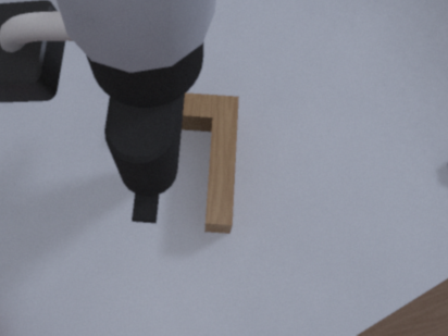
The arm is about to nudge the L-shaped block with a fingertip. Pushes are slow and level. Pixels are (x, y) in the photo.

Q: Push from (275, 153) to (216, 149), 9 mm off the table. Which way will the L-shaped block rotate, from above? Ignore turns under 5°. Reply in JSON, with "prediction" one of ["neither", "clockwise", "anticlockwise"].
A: {"prediction": "neither"}

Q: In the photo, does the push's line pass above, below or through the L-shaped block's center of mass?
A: Through it
